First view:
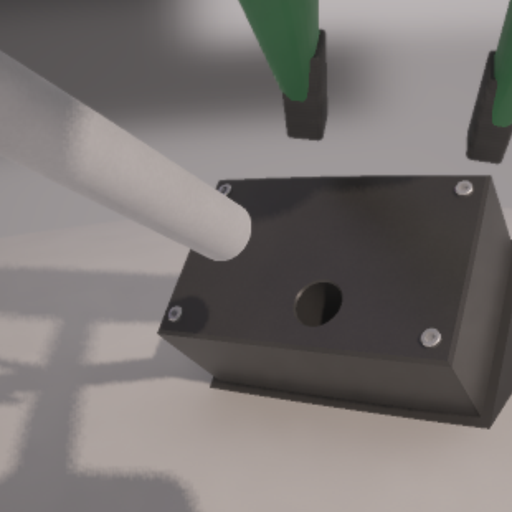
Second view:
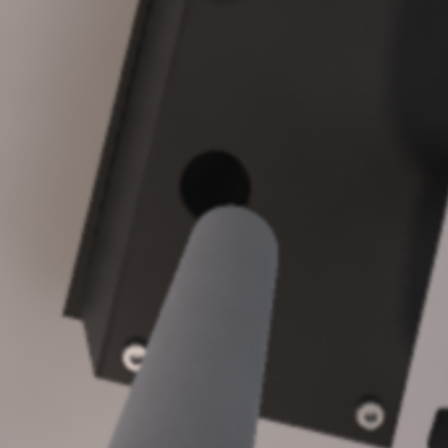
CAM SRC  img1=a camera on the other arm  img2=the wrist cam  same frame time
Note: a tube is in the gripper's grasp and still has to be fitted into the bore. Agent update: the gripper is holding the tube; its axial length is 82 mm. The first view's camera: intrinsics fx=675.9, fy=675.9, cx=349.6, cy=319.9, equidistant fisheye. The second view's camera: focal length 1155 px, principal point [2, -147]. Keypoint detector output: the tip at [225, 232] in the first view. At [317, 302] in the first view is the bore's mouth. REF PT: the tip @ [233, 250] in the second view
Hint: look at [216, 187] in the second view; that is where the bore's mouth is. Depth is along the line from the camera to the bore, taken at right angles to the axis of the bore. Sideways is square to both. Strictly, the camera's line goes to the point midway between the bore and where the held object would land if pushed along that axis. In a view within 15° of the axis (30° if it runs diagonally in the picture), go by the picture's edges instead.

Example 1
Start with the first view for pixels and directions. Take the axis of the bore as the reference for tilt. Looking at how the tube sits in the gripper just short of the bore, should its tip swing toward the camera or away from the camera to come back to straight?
Its tip should swing 12° toward the camera.
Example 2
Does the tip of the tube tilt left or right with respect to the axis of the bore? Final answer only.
right
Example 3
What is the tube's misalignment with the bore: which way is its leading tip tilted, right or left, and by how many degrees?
Right, 10 degrees
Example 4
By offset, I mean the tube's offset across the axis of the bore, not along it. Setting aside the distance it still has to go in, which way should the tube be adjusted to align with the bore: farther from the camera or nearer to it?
Farther
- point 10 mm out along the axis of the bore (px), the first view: [300, 282]
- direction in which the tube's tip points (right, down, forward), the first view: [0.36, 0.18, 0.92]
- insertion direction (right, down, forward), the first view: [0.36, 0.44, 0.82]
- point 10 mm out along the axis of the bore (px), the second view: [229, 203]
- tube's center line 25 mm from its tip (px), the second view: [216, 316]
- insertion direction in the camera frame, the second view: [-0.01, 0.03, 1.00]
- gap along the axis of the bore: 39 mm
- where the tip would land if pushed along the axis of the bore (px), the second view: [184, 176]
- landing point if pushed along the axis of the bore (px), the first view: [309, 324]
